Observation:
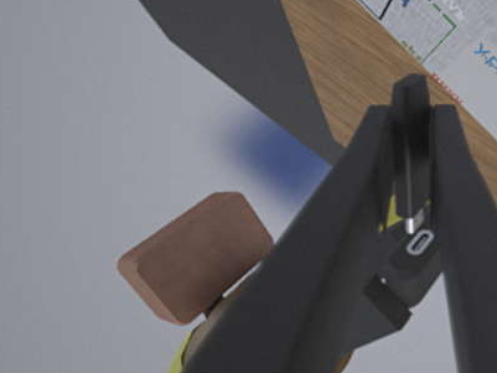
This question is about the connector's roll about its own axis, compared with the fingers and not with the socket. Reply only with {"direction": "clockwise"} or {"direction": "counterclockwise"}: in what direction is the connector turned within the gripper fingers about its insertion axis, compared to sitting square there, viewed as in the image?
{"direction": "clockwise"}
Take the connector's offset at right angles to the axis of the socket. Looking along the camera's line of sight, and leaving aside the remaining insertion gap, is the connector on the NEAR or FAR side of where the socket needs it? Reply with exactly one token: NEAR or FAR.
NEAR
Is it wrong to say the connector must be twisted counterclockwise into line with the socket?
Yes
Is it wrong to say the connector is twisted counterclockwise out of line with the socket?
No
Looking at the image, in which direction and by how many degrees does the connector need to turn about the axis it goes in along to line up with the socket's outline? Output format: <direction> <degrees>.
clockwise 6.8
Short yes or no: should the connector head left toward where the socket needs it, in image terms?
No
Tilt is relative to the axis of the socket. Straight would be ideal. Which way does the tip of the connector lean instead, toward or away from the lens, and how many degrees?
Toward the lens, 10.8°
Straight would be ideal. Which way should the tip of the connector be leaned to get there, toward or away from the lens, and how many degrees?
Away from the lens, 10.8°
